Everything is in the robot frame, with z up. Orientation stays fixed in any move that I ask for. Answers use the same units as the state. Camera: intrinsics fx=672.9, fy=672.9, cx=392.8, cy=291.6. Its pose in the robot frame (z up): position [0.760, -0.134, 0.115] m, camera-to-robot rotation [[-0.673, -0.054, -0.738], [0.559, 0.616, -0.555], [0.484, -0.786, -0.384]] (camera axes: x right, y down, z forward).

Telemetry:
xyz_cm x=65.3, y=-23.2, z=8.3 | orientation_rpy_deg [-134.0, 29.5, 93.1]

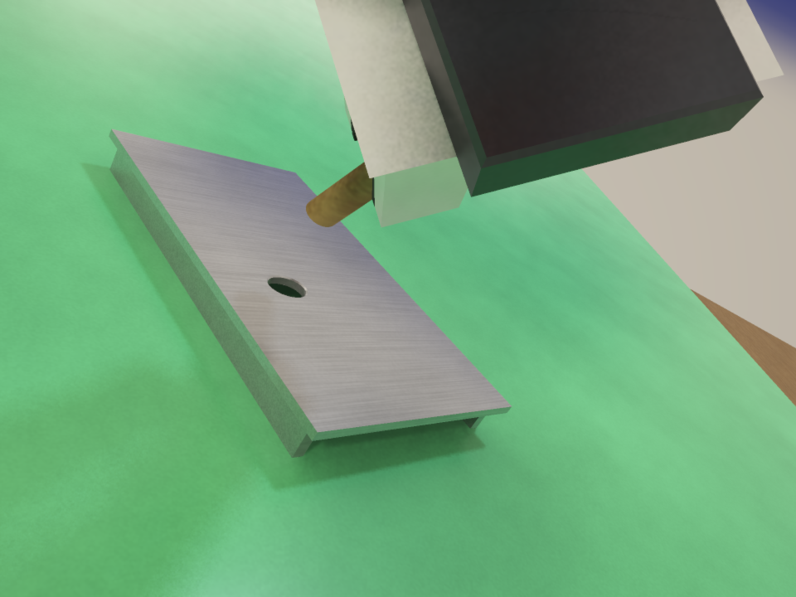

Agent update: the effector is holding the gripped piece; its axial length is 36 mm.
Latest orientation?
[-134.0, 29.5, 93.1]
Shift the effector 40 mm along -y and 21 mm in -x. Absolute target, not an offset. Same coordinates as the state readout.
x=63.2, y=-27.2, z=8.3
